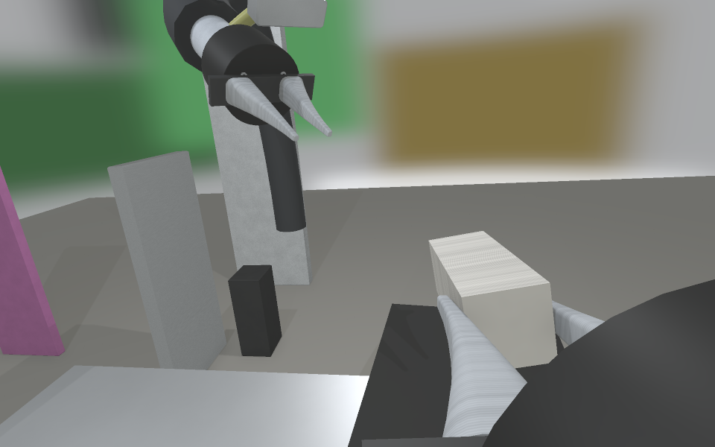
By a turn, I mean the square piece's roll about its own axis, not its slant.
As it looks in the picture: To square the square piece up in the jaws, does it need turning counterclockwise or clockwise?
Clockwise
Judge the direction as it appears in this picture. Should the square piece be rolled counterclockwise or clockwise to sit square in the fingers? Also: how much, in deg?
10° clockwise
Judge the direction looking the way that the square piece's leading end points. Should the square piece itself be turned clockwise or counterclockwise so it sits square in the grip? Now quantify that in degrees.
10° clockwise
